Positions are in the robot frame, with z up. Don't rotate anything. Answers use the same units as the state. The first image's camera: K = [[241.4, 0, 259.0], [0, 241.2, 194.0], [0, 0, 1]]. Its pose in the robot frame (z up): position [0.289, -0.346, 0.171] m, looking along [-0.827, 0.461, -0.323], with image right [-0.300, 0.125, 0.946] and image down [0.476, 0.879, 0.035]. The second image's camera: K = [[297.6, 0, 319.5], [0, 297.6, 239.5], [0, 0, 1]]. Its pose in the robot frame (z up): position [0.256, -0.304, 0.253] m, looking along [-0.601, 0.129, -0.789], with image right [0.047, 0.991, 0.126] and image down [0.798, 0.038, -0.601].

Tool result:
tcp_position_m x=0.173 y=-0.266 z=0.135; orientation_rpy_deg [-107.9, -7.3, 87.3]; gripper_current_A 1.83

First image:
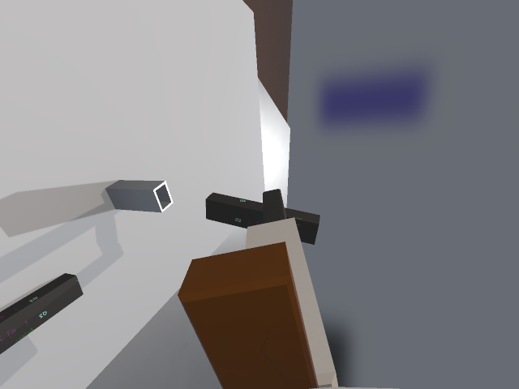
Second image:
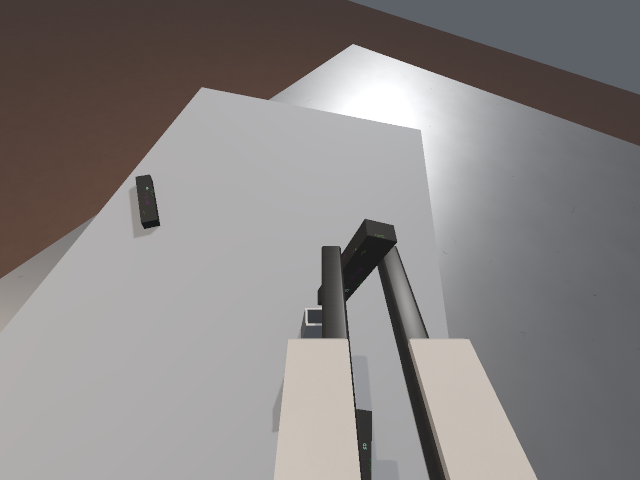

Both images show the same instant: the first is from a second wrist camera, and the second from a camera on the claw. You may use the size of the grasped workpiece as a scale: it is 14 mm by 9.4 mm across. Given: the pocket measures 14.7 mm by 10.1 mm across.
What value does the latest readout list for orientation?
[-107.9, -7.3, 87.3]
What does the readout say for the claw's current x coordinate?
0.173
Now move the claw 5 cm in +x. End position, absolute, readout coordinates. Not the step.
x=0.223 y=-0.266 z=0.135
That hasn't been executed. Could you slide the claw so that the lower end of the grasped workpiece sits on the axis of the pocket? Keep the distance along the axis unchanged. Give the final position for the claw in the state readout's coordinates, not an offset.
x=0.168 y=-0.268 z=0.135
